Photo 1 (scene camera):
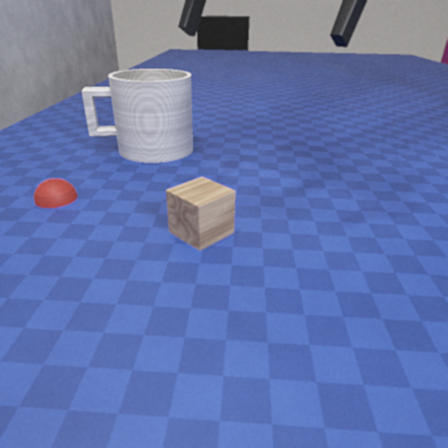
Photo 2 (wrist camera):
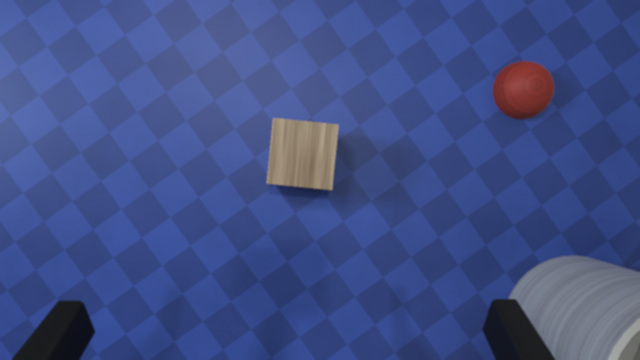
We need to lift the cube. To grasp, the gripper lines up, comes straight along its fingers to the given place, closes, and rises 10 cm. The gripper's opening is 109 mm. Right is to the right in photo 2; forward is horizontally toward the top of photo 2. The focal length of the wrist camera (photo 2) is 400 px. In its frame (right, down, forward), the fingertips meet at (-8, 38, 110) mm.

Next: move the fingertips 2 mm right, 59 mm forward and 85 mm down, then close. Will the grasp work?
No

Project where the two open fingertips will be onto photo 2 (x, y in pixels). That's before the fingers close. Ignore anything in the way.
(191, 134) and (416, 135)

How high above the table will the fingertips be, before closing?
40 mm
